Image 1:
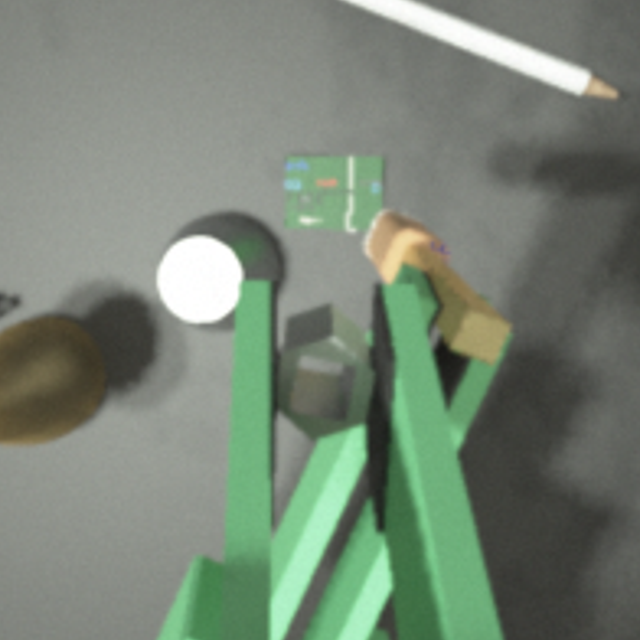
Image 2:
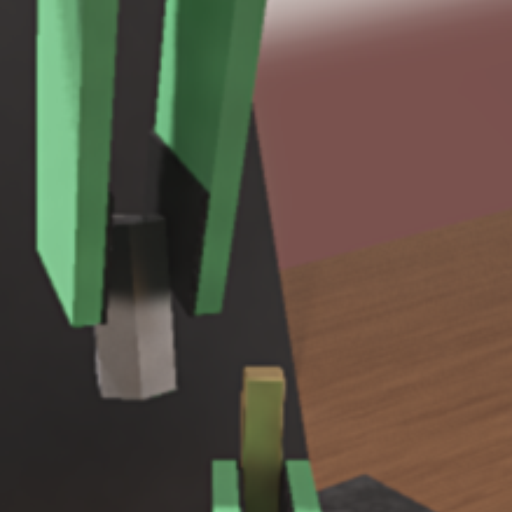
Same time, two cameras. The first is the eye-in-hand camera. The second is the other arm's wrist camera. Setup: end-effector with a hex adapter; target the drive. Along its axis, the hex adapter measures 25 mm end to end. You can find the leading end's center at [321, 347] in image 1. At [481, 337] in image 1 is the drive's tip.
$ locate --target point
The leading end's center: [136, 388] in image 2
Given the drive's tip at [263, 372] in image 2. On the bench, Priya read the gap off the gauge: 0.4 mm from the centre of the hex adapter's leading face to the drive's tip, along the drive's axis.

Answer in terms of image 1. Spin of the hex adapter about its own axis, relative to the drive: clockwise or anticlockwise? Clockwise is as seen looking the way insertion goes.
Anticlockwise
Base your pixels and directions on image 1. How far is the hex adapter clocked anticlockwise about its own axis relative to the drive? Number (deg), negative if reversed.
12
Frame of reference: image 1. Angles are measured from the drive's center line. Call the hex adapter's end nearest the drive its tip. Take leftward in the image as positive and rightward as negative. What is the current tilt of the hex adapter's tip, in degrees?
-3°
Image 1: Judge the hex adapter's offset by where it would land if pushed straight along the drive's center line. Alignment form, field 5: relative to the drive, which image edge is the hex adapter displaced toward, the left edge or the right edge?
Left edge
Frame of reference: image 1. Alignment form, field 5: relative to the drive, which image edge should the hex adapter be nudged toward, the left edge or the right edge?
Right edge
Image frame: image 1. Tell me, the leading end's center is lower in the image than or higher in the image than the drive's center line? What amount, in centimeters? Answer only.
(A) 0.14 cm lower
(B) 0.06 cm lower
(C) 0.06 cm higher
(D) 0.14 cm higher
A
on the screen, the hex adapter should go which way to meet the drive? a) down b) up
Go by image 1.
b
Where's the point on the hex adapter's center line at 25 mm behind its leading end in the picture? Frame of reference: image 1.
[323, 388]
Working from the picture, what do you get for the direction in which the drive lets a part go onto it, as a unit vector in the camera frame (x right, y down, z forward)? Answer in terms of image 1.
[0.03, -0.09, 1.00]
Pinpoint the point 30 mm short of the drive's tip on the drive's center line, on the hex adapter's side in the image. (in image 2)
[267, 181]
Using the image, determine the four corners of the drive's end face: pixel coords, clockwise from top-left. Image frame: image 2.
[245, 367], [279, 367], [281, 377], [246, 377]
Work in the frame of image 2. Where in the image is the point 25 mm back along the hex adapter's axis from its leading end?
[123, 221]
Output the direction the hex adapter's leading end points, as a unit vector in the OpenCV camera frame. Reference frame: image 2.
[0.06, 0.95, 0.32]
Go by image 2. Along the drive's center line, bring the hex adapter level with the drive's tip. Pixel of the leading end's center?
[136, 391]
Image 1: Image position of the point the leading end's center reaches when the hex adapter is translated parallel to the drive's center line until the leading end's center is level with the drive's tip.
[321, 346]
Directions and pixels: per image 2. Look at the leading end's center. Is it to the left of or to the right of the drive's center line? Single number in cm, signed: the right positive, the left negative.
-1.98
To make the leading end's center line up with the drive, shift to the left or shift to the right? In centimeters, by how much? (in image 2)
Right, 1.98 cm
